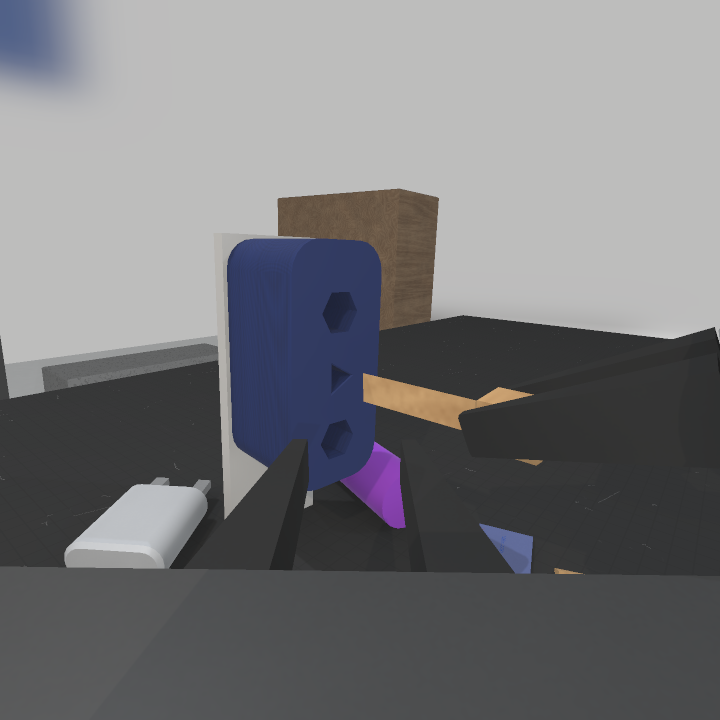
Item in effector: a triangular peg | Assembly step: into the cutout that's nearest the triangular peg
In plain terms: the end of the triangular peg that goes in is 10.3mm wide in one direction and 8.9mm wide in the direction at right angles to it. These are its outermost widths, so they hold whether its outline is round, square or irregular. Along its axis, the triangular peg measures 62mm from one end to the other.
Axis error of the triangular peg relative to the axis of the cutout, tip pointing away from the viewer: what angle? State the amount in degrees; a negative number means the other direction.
-6

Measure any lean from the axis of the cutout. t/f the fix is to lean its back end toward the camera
true

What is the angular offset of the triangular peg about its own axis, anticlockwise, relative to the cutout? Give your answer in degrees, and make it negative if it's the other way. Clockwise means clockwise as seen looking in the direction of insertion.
4

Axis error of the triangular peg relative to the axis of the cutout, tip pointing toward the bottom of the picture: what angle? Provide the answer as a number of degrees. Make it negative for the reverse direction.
3

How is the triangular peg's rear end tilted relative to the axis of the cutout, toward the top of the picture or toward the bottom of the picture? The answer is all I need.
up

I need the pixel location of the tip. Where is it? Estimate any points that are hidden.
(368, 385)

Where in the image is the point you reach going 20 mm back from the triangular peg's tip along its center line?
(417, 397)

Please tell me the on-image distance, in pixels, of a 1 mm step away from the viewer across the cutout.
1.9

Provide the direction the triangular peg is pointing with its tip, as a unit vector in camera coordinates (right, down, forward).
[-0.76, -0.17, 0.63]

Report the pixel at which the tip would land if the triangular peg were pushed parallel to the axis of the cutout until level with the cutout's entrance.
(338, 375)
